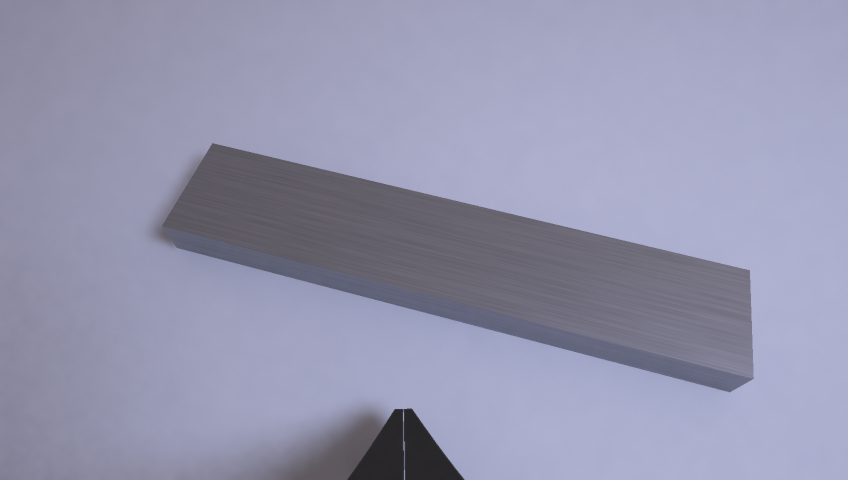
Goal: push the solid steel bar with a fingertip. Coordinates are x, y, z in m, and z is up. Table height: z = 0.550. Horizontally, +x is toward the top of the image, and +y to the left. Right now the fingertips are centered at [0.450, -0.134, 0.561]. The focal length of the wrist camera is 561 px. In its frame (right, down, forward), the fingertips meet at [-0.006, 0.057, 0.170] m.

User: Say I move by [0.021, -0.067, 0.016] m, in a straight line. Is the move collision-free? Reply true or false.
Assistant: true

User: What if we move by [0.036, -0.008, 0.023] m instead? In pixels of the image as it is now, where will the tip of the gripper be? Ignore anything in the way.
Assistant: [432, 289]

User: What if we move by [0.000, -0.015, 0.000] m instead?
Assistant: [453, 429]

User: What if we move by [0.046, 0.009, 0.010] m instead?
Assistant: [380, 278]

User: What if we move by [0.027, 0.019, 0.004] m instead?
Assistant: [345, 338]
